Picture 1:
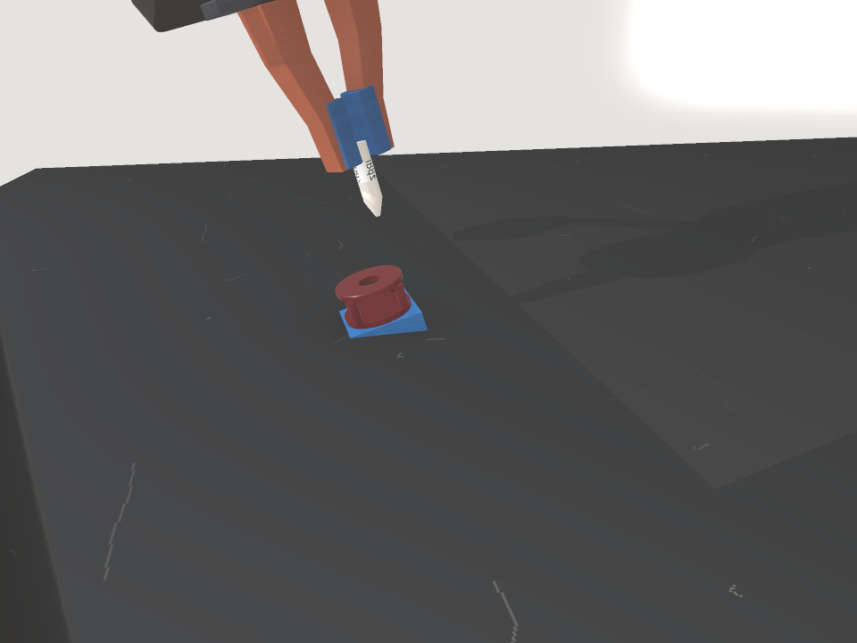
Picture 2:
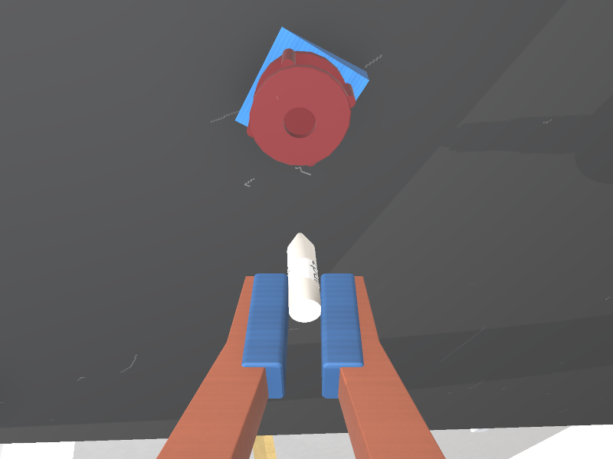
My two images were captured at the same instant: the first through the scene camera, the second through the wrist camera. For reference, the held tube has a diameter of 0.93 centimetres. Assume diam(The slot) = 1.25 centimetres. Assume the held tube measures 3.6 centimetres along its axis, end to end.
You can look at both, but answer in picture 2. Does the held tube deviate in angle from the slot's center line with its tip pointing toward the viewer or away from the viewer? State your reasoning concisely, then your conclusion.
If it were straight, the held tube would be seen about 39° from end-on
It's seen about 36° from end-on
Its rear end leans 39 - 36 = 3° toward the viewer, so its tip points away from the viewer
=> away
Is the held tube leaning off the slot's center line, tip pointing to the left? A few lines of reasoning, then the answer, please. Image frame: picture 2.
Tip at (300, 235)
30 mm back along its center line: (304, 296)
If it were straight, that would be at (299, 299)
The difference has a component of 4.7 px to the right
At about 3.4 px/mm, that's 4.7 / 3.4 = 1.4 mm
Its rear end leans asin(1.4 / 30) = 3° that way, so its tip points to the left
=> yes
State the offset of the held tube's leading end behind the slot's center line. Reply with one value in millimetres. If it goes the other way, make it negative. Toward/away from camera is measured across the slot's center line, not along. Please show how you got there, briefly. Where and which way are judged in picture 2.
Picture 2: tip at (300, 235), slot at (299, 123)
Picture 1: tip at (378, 215), slot at (369, 280)
Let g be the gap along the axis, d the offset away from picture 2's camera, and s the offset to the right in picture 2
s ≈ 0.5 mm
In picture 2 it looks 38.0 mm out along the axis: 0.41 g + 0.91 d = 38.0
In picture 1 it looks 28.5 mm out along the axis: 0.94 g - 0.28 d + 0.18 s = 28.5
Solving: g = 37.6 mm, d = 24.8 mm
=> 24.8
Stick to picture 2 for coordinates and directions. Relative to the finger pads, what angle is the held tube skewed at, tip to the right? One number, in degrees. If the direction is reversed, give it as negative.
-4
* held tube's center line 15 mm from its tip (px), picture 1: (369, 186)
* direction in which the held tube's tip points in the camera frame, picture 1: [0.26, 0.90, 0.35]
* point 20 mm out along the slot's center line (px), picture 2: (299, 147)
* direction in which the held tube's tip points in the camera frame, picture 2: [-0.06, -0.59, 0.80]
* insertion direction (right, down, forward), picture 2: [-0.02, -0.63, 0.78]
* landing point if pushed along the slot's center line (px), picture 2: (300, 179)
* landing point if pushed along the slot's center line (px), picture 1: (399, 284)
